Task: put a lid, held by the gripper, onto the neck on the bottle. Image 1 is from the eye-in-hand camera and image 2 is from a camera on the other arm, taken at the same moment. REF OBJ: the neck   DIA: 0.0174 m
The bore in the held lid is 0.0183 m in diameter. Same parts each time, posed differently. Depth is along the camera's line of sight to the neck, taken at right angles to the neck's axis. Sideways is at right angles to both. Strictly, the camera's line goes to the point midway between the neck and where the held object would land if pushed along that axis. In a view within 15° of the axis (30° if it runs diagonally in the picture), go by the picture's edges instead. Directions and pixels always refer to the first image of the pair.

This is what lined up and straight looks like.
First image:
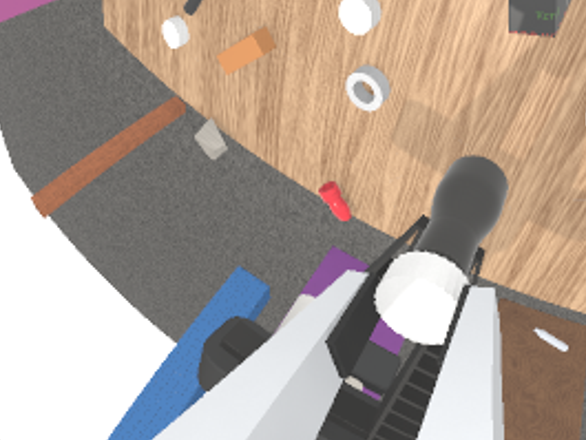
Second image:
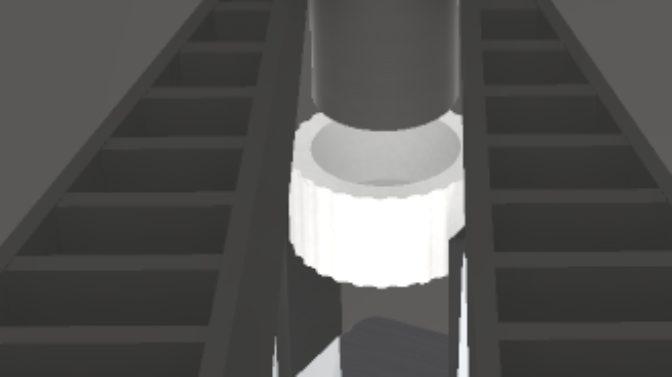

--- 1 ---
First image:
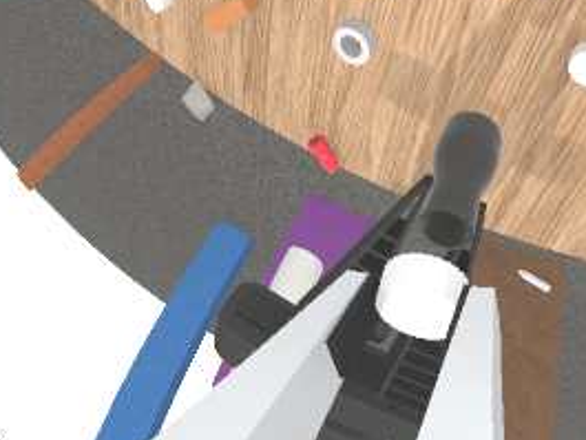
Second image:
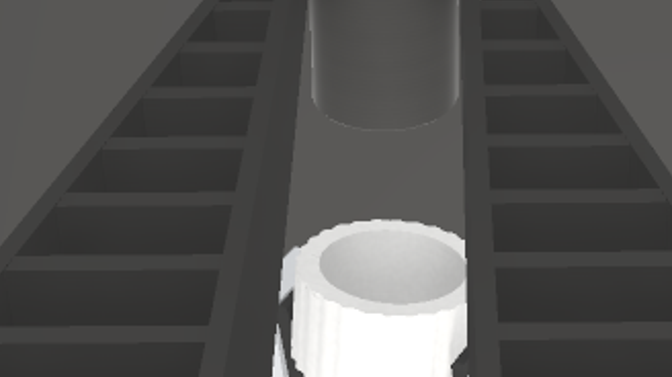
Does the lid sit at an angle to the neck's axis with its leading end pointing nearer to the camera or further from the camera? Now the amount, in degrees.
Nearer, 6 degrees
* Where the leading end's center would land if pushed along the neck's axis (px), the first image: [439, 234]

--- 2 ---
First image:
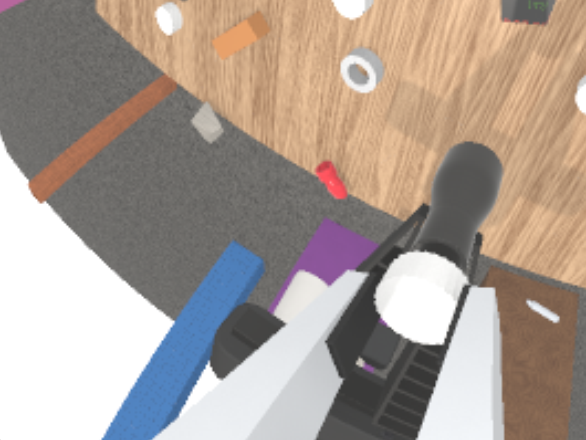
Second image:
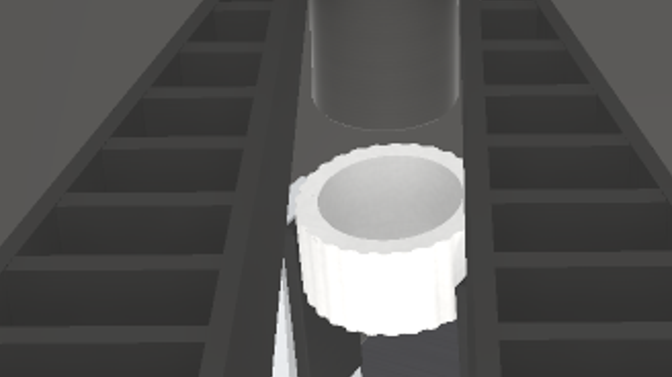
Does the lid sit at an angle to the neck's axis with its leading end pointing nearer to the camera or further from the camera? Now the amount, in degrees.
Further, 3 degrees
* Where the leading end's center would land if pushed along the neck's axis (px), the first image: [441, 253]

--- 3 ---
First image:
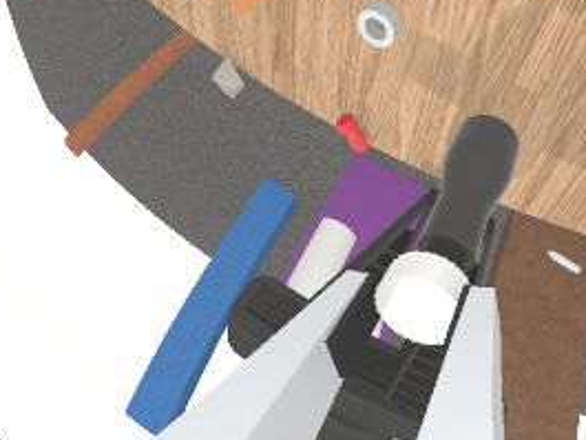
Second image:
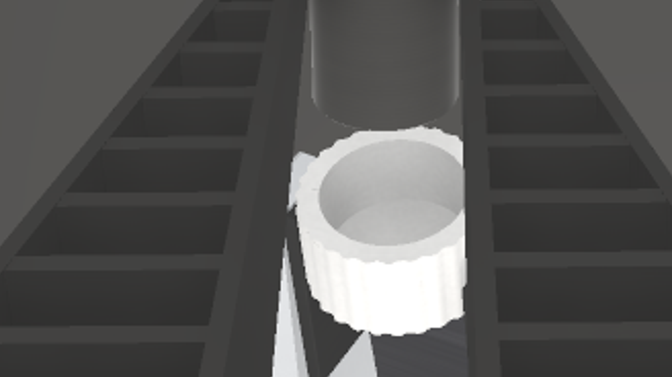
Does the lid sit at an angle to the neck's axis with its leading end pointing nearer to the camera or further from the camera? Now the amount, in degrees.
Further, 12 degrees
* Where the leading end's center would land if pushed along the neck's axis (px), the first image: [440, 258]
